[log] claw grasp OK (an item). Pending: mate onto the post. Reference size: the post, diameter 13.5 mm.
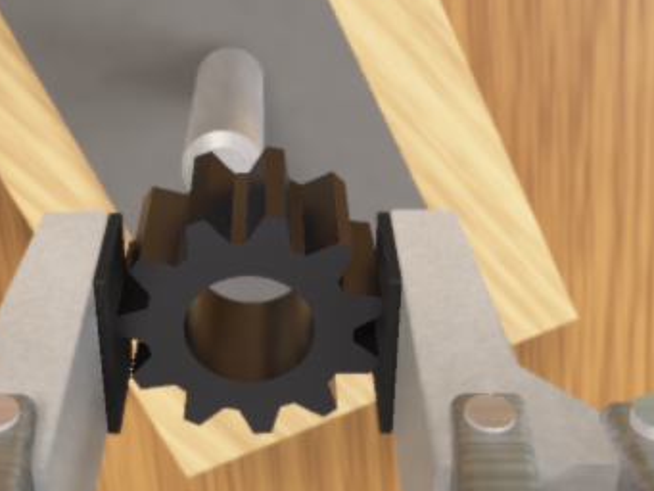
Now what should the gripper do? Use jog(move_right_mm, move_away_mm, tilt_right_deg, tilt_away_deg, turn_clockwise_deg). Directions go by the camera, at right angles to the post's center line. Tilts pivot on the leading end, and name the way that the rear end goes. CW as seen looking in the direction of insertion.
jog(-4.8, 2.4, 0, -7, 0)
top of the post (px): (222, 174)
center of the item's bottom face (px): (251, 253)
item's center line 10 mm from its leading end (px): (250, 298)
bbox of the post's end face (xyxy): [193, 147, 251, 200]
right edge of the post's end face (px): (251, 175)
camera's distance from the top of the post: 17.9 cm

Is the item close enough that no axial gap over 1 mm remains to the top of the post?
no
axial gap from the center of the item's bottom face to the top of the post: 0.0334 m
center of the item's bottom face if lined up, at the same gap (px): (214, 268)
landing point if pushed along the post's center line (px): (252, 162)
